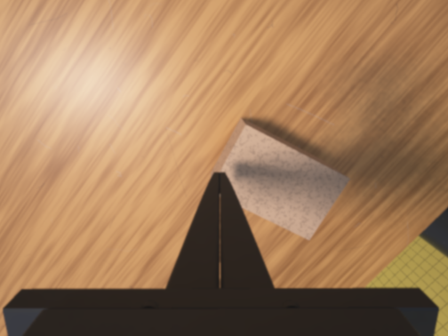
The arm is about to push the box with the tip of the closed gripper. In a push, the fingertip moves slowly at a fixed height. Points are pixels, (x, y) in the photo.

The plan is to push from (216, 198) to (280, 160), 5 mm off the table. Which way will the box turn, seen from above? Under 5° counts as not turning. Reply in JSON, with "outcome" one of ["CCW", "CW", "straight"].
{"outcome": "CW"}
